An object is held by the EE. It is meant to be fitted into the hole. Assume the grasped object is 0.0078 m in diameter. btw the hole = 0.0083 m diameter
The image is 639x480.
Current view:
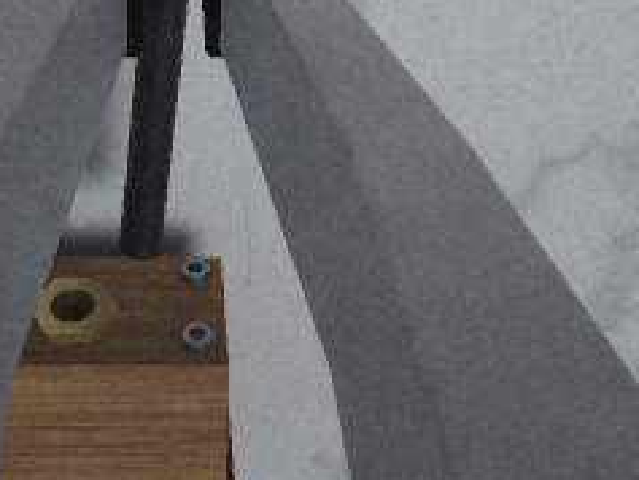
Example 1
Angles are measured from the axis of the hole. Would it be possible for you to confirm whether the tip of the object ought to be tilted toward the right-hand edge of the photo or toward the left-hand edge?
It ought to be tilted toward the right-hand edge.

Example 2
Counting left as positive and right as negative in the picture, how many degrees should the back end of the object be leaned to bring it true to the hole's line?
5°

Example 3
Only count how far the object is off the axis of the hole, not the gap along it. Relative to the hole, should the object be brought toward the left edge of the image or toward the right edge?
It should be brought toward the left edge.

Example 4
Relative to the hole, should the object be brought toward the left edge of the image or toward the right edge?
It should be brought toward the left edge.
